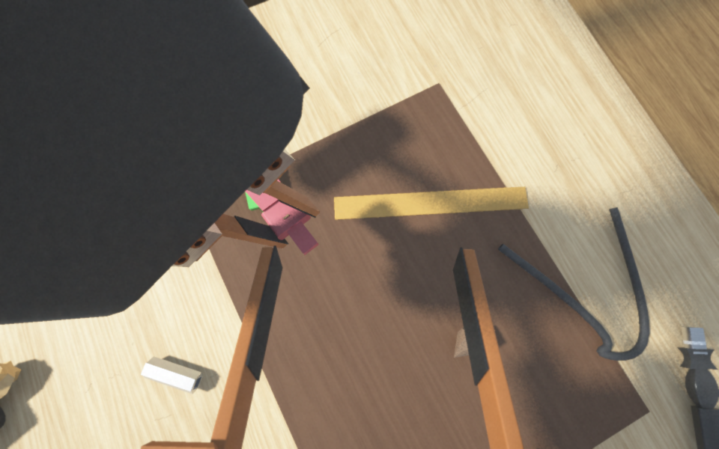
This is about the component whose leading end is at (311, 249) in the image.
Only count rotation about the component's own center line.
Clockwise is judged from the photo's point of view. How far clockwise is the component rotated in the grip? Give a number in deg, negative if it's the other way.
15
